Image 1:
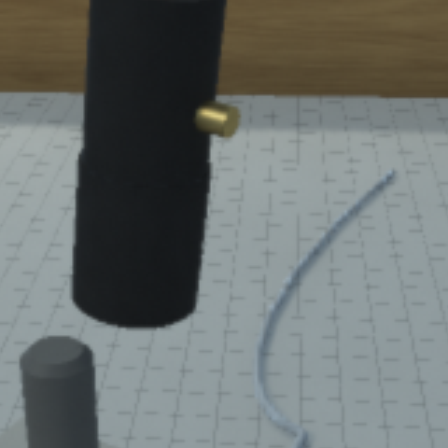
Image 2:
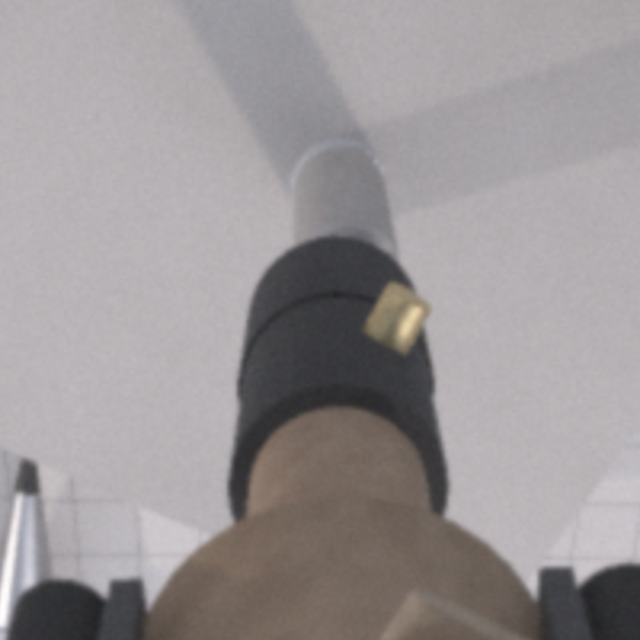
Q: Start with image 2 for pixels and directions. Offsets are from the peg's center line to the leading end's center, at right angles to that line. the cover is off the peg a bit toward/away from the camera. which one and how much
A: toward, 10.5 mm
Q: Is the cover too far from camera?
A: No
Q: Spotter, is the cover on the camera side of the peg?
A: Yes
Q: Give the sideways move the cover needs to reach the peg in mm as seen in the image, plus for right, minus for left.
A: +1.9 mm
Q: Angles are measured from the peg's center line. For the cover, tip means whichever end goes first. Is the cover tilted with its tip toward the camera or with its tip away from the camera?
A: It's tilted 6° with its tip away from the camera.
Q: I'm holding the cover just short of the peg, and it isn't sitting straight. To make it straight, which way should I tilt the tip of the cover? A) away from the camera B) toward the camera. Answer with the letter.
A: B
